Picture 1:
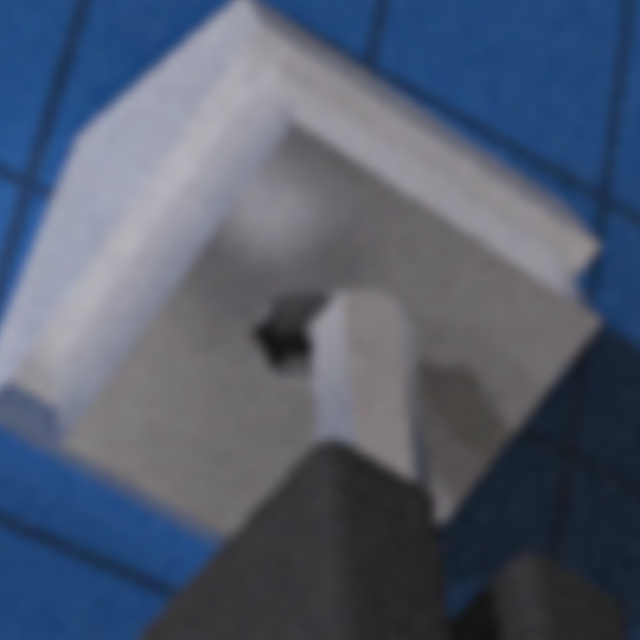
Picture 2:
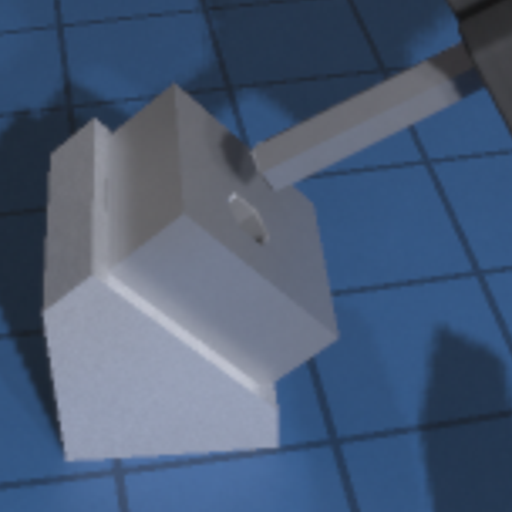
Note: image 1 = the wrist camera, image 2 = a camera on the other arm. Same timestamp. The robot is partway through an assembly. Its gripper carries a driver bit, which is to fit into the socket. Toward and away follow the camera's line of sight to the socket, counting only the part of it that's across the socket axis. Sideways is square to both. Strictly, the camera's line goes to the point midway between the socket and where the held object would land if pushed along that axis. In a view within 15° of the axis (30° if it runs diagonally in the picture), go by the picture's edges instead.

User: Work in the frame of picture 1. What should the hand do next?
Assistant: Tilt the driver bit's tail end 10.4° to the right and 7.3° nearer to the camera, pivoting on its leading end. Shift the driver bit 0.4 cm to the left and 0.2 cm further from the camera. Then push it straight in.
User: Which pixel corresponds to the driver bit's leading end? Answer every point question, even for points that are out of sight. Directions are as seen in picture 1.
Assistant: (361, 325)
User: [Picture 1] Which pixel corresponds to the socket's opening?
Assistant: (305, 336)
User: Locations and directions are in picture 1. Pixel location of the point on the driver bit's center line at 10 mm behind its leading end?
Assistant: (369, 407)
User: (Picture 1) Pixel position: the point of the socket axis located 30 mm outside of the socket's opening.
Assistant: (380, 526)
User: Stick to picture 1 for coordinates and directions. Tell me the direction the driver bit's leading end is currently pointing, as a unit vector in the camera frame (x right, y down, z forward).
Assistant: [0.00, -0.60, 0.80]
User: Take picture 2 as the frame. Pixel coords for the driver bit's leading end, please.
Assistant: (262, 169)
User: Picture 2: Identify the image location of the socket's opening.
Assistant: (248, 219)
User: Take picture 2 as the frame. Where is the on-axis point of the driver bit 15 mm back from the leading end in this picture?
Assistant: (364, 118)
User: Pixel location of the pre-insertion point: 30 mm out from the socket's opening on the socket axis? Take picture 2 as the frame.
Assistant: (423, 87)
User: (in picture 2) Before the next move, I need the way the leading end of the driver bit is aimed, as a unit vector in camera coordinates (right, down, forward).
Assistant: [-0.86, 0.44, 0.26]
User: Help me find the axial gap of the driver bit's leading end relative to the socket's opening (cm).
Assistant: 0.7
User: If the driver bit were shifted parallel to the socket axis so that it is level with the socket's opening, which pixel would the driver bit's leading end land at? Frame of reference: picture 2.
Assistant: (225, 198)
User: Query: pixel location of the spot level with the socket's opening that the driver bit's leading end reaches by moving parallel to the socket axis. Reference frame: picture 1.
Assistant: (345, 289)
